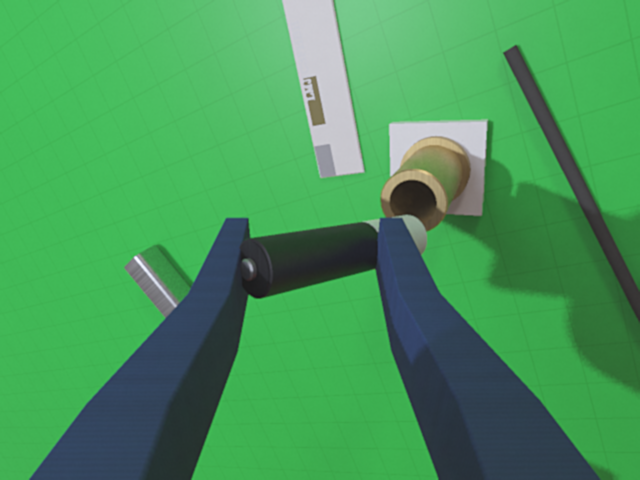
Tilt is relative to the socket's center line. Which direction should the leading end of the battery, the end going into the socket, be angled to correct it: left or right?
left
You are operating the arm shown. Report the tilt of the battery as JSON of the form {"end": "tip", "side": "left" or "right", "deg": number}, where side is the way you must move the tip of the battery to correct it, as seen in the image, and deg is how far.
{"end": "tip", "side": "left", "deg": 25}
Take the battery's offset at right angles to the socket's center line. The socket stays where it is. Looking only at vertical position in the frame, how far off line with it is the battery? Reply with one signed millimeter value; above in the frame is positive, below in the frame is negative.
-5.1 mm
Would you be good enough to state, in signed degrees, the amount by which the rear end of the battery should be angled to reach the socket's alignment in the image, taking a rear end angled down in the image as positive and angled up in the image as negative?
+9°
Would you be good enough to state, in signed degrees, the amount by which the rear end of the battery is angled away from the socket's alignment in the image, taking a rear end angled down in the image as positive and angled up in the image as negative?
-9°
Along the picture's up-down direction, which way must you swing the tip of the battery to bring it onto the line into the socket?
Upward
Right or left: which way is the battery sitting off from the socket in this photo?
right
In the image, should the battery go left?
Yes
